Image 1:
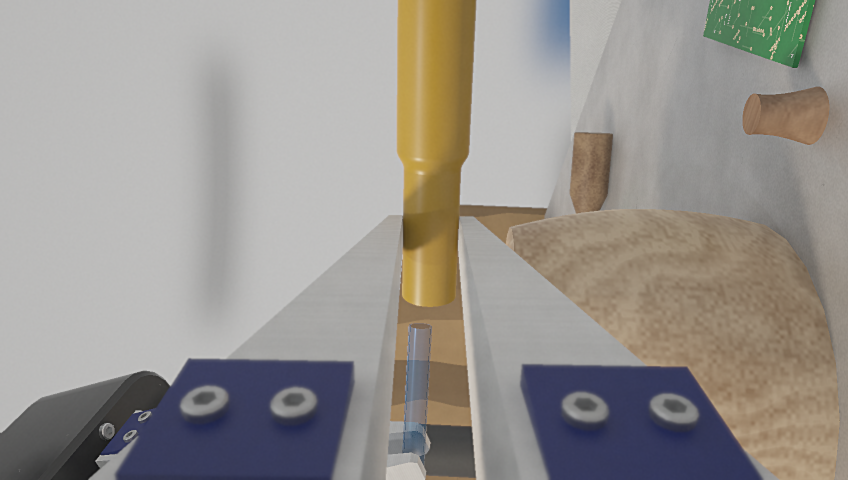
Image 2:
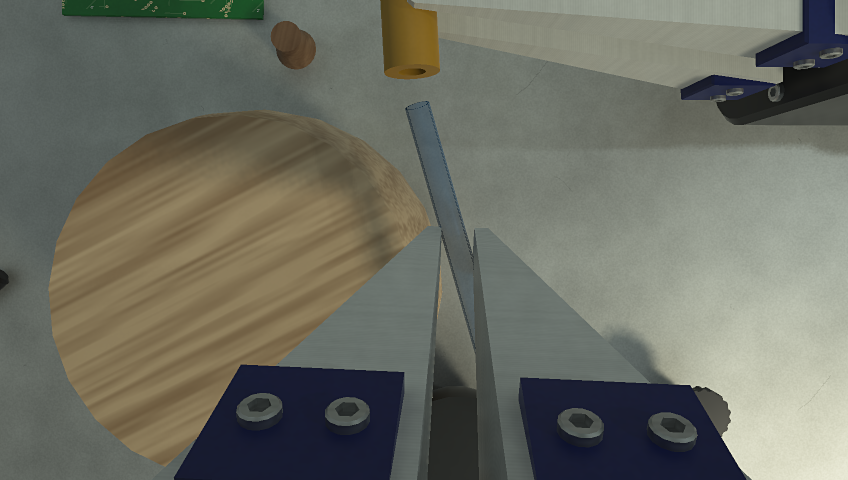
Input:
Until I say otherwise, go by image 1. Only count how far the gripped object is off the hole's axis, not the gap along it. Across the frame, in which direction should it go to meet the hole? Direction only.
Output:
right
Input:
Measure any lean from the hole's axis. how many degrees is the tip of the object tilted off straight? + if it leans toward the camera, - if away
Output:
-12.7°
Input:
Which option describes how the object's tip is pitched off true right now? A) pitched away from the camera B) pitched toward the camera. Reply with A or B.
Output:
A
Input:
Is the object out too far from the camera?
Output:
No
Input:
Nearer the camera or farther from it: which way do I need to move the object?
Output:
Farther from it.
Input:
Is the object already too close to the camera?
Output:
Yes
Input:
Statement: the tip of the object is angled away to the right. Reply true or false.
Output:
true
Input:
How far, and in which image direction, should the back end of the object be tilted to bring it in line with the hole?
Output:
1.6° to the right
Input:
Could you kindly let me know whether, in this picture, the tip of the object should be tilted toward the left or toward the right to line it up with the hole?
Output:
The tip should be tilted toward the left.
